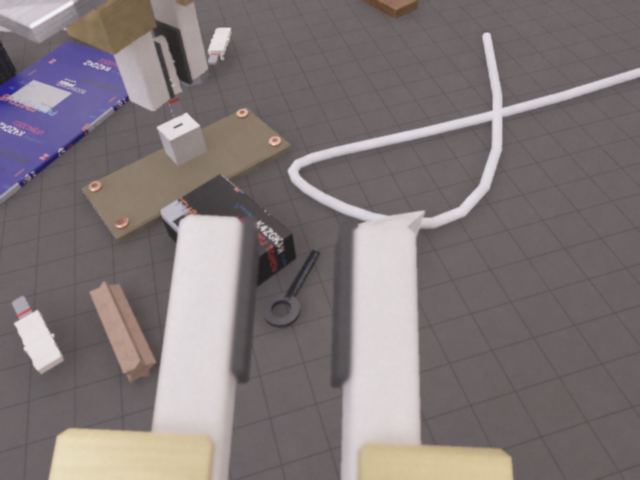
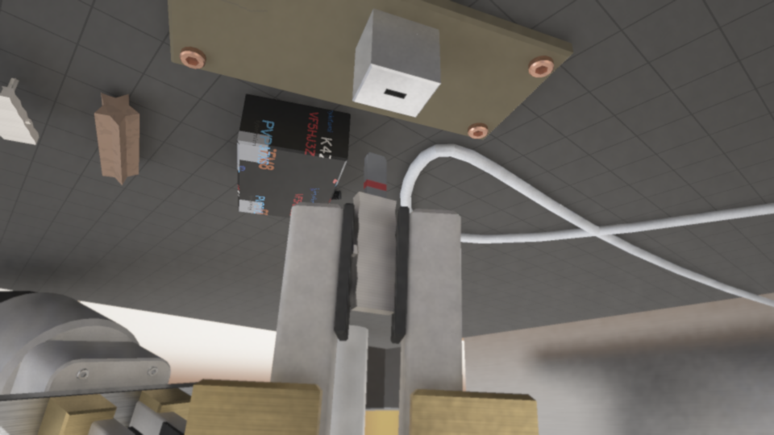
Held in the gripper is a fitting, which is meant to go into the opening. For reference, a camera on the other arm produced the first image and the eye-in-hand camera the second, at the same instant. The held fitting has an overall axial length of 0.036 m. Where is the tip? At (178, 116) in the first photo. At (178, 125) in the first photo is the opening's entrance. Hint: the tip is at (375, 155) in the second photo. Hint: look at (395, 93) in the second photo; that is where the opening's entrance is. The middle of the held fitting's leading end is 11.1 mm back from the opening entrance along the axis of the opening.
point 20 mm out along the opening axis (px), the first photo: (166, 89)
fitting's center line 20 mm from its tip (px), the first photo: (165, 75)
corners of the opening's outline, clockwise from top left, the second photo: (386, 88), (407, 94), (403, 99), (383, 93)
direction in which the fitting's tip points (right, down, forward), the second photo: [0.00, -0.89, 0.45]
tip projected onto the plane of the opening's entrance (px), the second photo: (376, 115)
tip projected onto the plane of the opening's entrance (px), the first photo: (185, 136)
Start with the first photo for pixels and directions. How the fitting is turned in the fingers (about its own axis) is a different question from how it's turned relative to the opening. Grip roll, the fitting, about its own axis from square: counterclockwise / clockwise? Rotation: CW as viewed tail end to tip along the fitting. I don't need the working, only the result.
clockwise
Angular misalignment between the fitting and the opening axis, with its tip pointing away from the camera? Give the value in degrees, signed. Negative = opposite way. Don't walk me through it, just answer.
-3
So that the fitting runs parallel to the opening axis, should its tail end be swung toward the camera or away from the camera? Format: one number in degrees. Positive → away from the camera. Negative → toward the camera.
-3
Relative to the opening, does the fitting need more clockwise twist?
No.
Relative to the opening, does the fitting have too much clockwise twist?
Yes.
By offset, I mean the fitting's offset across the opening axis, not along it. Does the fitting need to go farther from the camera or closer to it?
Farther from the camera, by 8.8 mm.
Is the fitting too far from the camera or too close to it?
Too close to the camera, by 8.8 mm.
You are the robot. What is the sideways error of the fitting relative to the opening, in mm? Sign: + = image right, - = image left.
+1.6 mm
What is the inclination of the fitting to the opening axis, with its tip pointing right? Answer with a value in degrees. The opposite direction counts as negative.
1
